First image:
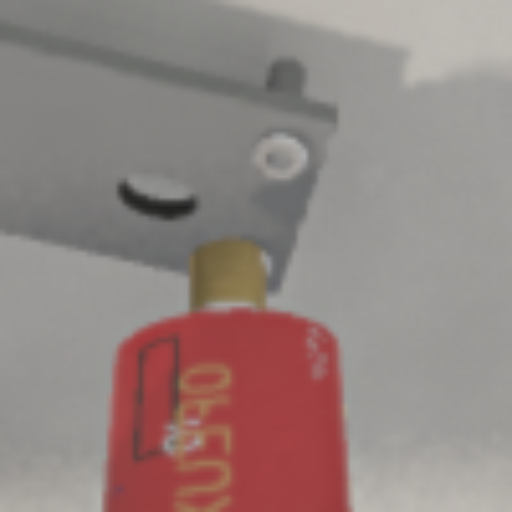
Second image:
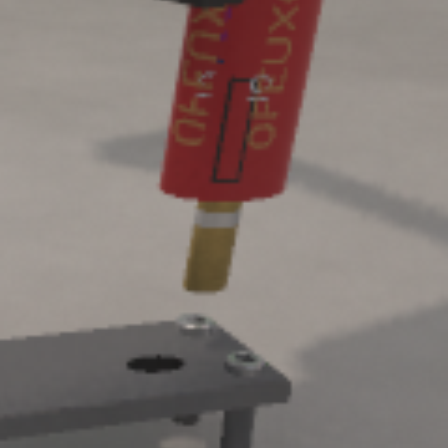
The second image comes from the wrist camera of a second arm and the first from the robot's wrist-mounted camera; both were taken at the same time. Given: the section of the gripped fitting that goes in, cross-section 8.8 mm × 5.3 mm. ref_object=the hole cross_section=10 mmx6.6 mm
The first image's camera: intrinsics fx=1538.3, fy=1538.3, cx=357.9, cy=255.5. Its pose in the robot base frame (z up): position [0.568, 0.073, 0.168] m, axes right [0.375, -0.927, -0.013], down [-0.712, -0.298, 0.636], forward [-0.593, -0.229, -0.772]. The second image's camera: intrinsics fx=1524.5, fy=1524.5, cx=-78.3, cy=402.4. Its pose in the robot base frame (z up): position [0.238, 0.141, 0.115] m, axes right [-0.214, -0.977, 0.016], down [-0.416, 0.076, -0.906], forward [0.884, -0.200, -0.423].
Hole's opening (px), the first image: (157,197)
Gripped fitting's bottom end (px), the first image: (227,255)
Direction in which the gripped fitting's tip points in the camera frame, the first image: [-0.06, -0.66, 0.75]
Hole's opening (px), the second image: (155,363)
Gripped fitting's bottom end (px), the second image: (204,287)
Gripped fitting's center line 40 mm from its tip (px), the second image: (250,39)
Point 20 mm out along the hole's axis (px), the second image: (165,246)
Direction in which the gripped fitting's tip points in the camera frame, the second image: [-0.10, 0.91, 0.41]
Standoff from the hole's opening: 11 mm
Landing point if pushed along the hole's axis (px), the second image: (198,351)
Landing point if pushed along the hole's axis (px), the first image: (234,196)

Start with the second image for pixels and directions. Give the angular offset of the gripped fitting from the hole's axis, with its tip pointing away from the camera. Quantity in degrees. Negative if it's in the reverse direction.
-2

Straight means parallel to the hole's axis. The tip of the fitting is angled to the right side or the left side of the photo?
It is angled to the left side.

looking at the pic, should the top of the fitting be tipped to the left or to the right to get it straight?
left

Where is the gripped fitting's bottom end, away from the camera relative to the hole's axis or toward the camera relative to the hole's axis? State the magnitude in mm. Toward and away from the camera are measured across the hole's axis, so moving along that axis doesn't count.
Away, 7 mm

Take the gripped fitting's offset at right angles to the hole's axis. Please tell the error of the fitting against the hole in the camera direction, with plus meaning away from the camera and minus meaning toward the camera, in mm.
+7 mm

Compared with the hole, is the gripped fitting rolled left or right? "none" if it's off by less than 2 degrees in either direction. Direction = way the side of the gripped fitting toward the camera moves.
Right

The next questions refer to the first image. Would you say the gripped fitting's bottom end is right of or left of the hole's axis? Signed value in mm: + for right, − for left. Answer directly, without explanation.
9

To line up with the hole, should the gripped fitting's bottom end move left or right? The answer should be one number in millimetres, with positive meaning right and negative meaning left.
-9
